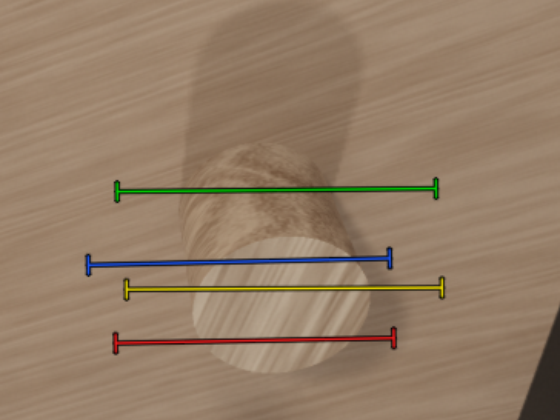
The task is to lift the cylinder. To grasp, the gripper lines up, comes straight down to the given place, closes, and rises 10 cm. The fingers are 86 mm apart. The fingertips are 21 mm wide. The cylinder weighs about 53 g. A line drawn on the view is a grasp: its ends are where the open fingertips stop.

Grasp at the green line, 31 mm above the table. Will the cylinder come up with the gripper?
No.
